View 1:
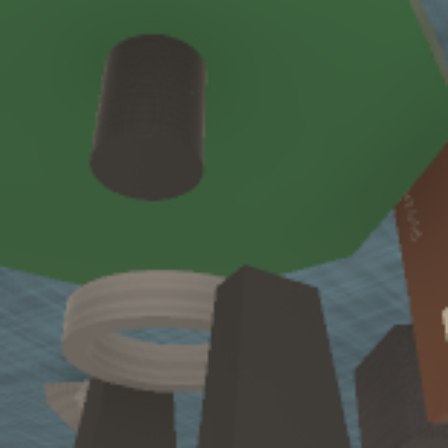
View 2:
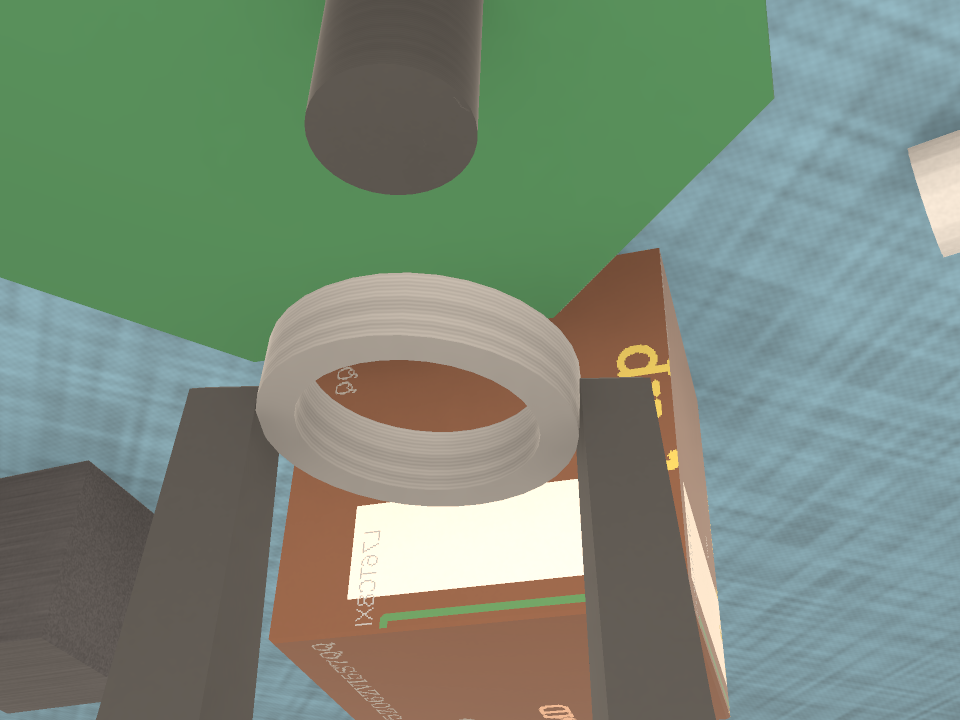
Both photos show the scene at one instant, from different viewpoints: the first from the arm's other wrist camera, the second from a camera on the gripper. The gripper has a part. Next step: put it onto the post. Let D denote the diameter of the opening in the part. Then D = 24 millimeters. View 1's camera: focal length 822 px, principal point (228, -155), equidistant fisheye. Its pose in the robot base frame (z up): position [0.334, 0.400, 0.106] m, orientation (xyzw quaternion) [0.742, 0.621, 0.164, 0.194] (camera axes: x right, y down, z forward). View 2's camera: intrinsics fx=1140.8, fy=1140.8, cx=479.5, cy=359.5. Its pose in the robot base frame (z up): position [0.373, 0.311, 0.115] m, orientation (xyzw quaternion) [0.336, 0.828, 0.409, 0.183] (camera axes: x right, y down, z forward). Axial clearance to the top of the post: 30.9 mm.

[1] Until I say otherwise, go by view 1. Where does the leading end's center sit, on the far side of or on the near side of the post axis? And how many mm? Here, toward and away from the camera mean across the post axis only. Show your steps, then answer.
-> View 1: leading end at (173, 316), post at (146, 168)
View 2: leading end at (424, 369), post at (391, 133)
Let g be the gap along the axis, d the offset away from view 1's camera, and s the offset to the right in view 1
s ≈ 5.8 mm
In view 1 it looks 22.6 mm out along the axis: 0.79 g + 0.61 d - 0.02 s = 22.6
In view 2 it looks 5.9 mm across the axis (right is positive): -0.79 d + 0.61 s = 5.9
Solving: g = 31.1 mm, d = -3.0 mm
Answer: near side, 3.0 mm
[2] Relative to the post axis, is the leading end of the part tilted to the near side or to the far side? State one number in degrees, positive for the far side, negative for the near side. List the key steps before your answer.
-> If it were straight, the part would be seen about 63° from end-on
It's seen about 66° from end-on
Its tail end leans 66 - 63 = 3° to the far side, so its leading end points to the near side
Answer: -3
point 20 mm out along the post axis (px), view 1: (138, 263)
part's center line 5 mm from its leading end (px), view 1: (171, 345)
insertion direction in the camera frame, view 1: [0.00, -0.49, 0.87]
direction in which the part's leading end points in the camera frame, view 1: [0.00, -0.54, 0.84]
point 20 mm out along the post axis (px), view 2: (376, 263)
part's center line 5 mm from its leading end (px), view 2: (419, 411)
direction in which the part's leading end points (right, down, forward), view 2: [0.07, -0.82, 0.57]
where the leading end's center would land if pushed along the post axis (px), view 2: (439, 157)
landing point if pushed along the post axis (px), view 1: (180, 160)
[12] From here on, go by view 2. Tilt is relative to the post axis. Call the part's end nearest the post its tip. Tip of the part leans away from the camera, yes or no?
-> No
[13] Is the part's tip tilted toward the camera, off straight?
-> Yes.
